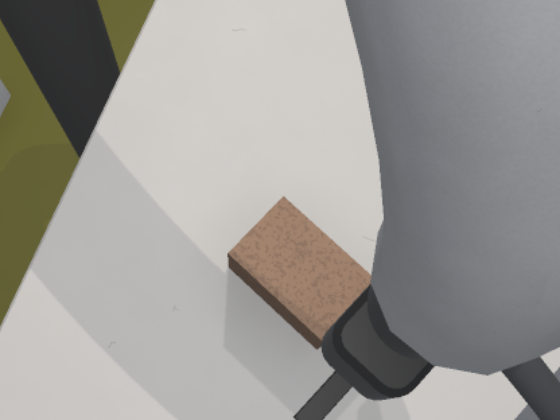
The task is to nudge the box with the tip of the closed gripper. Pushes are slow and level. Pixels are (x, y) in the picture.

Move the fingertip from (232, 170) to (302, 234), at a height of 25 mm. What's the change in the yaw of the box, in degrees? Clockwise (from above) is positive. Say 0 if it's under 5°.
12
